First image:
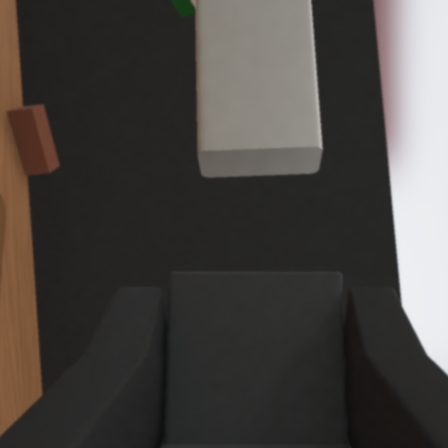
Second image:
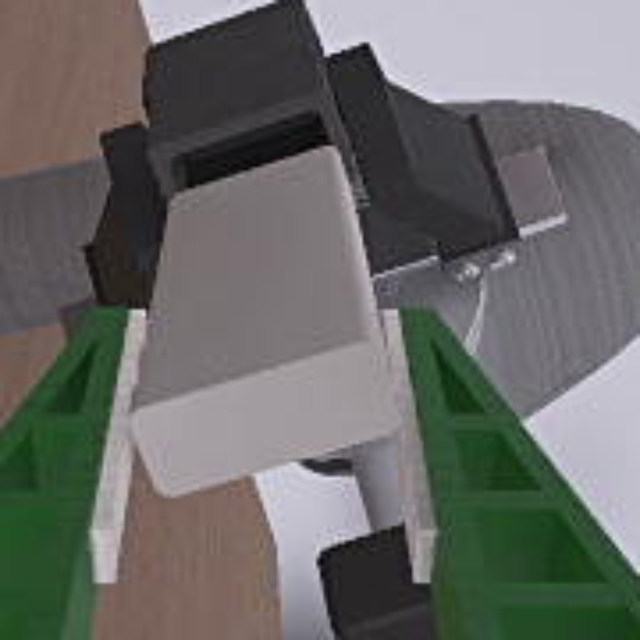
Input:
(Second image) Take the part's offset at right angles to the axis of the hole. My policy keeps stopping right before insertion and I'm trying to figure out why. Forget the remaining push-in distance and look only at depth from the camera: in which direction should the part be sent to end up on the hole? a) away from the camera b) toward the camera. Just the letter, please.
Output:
a
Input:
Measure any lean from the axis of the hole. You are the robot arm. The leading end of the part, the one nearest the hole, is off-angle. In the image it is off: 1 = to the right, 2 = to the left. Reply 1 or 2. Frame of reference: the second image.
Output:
1
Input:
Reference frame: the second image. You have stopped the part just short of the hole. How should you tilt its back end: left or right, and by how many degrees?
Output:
Right, 3°
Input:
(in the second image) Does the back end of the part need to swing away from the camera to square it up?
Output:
Yes
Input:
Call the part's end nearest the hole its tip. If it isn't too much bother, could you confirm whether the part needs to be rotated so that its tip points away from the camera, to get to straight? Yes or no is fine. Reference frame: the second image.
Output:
No
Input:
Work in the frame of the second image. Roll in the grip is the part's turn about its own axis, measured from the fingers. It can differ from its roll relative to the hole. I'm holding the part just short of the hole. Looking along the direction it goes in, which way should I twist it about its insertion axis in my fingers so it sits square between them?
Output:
Clockwise
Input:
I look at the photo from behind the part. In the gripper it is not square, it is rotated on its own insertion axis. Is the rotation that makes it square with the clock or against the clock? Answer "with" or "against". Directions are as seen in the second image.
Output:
with
